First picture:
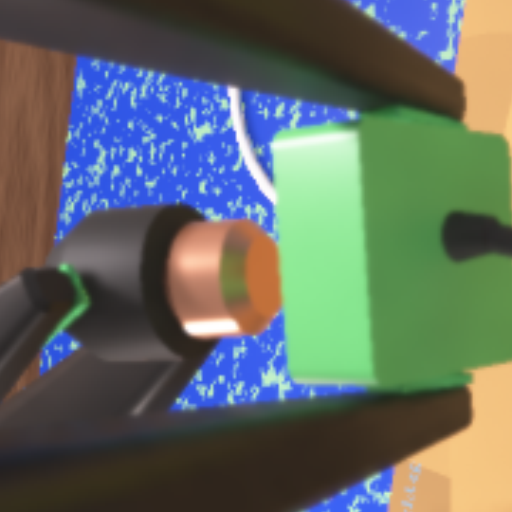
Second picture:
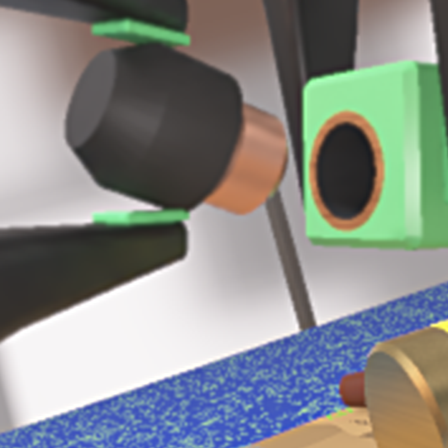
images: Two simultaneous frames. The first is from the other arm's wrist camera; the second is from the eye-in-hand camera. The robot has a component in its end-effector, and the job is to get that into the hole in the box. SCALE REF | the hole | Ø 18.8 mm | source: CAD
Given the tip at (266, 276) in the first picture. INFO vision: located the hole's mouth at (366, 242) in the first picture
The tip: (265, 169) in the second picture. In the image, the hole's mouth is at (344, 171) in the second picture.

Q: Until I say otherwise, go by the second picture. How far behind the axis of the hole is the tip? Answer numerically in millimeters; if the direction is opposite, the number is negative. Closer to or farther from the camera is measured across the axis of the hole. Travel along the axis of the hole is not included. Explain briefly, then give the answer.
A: The second picture: tip at (265, 169), hole at (344, 171)
The first picture: tip at (266, 276), hole at (366, 242)
Let g be the gap along the axis, d the offset away from the second picture's camera, and s the offset downward in the second picture
s ≈ -0.2 mm
In the second picture it looks 13.8 mm out along the axis: 0.78 g + 0.62 d = 13.8
In the first picture it looks 4.2 mm across the axis (down is positive): -1.0 d - 0.01 s = 4.2
Solving: g = 21.0 mm, d = -4.2 mm
So: -4.2
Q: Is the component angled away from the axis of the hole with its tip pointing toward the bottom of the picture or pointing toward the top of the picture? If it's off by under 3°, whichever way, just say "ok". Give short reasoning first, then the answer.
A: Tip at (265, 169)
30 mm back along its center line: (114, 108)
If it were straight, that would be at (106, 168)
The difference has a component of 59.6 px toward the top of the picture
At about 6.37 px/mm, that's 59.6 / 6.37 = 9.4 mm
Its rear end leans asin(9.4 / 30) = 18° that way, so its tip points toward the bottom of the picture
So: Down
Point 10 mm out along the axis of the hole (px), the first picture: (315, 246)
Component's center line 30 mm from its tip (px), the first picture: (100, 286)
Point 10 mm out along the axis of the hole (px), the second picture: (302, 170)
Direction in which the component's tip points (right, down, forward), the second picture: [0.79, 0.31, 0.53]
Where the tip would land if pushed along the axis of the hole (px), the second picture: (358, 170)
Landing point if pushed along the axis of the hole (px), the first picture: (367, 271)
